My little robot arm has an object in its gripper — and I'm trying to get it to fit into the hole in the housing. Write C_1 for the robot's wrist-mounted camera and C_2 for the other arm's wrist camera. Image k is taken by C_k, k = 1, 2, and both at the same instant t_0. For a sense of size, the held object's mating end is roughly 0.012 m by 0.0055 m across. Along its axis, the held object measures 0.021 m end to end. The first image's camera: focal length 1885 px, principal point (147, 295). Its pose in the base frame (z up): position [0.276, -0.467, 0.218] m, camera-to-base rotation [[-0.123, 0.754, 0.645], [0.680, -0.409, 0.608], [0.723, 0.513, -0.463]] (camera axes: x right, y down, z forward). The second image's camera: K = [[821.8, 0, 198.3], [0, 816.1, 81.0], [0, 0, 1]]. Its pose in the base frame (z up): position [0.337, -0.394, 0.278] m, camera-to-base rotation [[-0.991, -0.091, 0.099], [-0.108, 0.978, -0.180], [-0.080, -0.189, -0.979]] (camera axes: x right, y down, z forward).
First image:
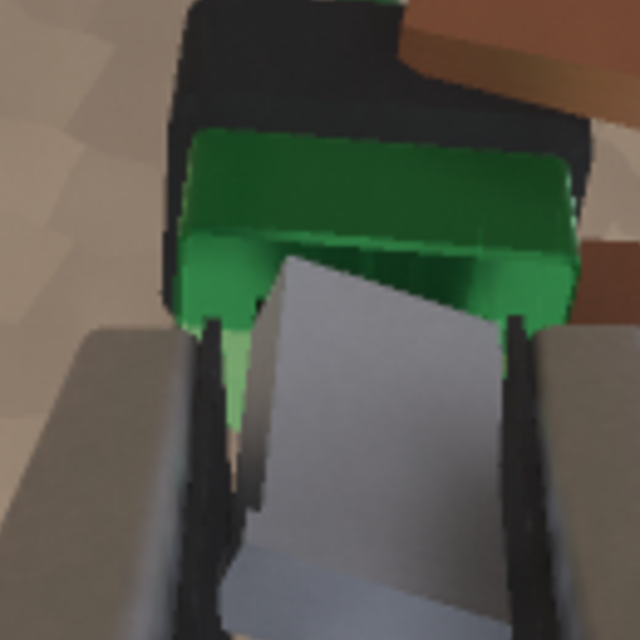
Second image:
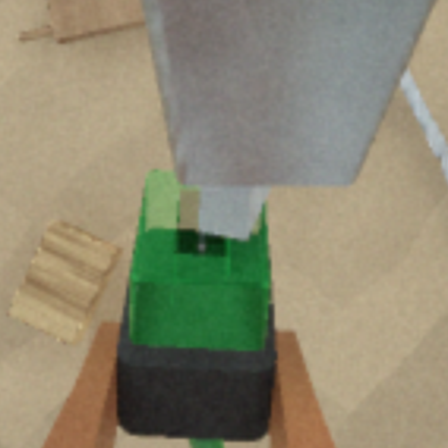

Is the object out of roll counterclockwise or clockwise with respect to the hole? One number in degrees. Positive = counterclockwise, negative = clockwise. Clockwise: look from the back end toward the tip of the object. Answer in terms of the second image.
-16
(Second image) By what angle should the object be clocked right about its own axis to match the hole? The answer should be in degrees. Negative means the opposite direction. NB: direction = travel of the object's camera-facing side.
+16
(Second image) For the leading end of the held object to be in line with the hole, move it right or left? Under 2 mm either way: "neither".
Left
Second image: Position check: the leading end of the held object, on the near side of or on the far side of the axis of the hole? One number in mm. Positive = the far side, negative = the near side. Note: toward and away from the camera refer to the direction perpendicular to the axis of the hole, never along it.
0
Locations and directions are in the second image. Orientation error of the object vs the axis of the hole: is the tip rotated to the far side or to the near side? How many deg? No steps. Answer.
Near side, 1 degree
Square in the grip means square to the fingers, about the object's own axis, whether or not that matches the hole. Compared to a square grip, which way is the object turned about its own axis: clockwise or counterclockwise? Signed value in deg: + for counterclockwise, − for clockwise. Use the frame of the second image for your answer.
-22
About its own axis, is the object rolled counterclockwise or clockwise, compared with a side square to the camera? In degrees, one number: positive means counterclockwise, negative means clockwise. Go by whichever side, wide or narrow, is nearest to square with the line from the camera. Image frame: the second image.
-14
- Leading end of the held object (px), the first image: (375, 322)
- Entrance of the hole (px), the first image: (365, 349)
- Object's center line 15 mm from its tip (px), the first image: (365, 527)
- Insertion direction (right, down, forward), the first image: [0.10, -0.64, 0.76]
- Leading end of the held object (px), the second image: (237, 208)
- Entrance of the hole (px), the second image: (203, 220)
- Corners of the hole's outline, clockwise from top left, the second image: (180, 189), (229, 191), (229, 256), (173, 253)
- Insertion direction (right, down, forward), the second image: [-0.04, 0.89, 0.45]
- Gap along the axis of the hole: 2 mm
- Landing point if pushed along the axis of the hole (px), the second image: (236, 223)
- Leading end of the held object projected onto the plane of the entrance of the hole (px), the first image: (375, 297)
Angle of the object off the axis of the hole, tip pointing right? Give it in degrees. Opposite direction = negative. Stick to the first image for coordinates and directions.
+1
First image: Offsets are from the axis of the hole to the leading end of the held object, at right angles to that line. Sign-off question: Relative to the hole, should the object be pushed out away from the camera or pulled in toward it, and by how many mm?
Out away from the camera, 4 mm
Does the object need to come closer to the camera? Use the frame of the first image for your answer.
No.
